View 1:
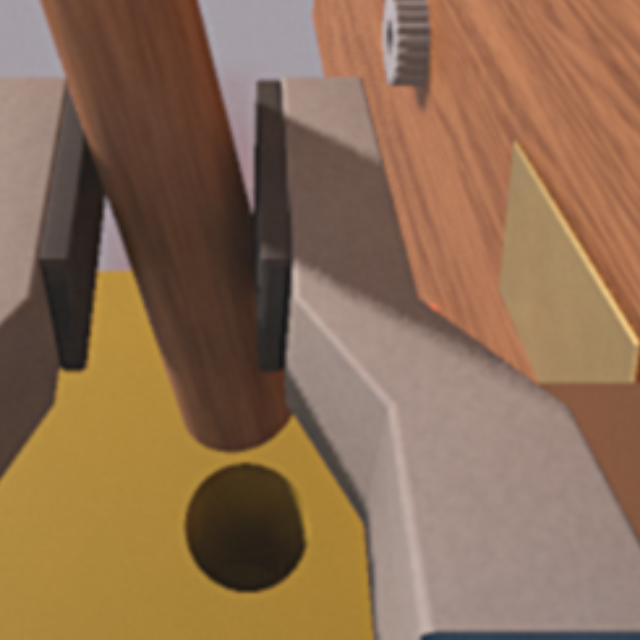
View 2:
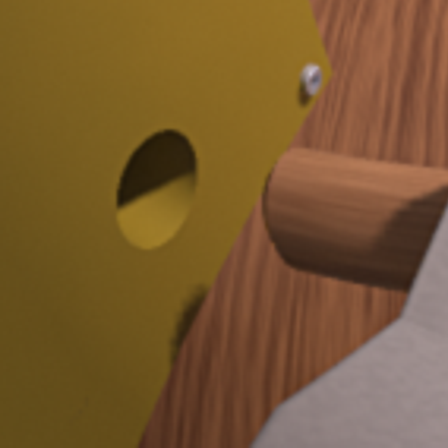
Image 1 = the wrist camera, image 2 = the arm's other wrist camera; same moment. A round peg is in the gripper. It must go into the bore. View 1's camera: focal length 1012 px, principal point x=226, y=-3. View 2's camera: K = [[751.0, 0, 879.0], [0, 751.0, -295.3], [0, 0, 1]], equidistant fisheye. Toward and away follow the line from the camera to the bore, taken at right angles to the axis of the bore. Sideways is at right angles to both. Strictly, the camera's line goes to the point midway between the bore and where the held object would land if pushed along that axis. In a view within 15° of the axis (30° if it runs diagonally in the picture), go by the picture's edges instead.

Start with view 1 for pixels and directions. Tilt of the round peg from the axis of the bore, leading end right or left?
right

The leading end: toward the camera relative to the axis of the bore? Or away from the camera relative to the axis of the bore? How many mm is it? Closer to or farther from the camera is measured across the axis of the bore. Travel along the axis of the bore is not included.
away, 6.3 mm

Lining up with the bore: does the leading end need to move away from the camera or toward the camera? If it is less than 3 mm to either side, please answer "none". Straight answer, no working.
toward

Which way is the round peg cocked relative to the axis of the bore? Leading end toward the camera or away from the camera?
toward

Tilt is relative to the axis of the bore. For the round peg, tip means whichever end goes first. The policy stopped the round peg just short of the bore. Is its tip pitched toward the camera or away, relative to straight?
Its tip is pitched toward the camera.

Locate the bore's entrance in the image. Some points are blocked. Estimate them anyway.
x=246, y=524

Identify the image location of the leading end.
x=242, y=411

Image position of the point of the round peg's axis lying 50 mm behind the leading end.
x=133, y=42

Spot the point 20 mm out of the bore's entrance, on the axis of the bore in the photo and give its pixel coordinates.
x=249, y=443

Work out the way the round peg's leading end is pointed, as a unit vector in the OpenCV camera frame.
[0.20, 0.86, 0.48]

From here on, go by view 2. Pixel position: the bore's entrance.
x=158, y=190

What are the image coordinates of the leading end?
x=286, y=206

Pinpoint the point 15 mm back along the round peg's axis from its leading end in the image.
x=412, y=229

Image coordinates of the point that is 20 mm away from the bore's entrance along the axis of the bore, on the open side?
x=309, y=280

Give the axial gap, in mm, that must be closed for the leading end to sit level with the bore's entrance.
14.4 mm

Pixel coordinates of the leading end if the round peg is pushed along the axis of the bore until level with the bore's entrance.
x=184, y=145

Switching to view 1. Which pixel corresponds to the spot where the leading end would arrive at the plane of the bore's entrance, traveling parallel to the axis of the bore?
x=241, y=470
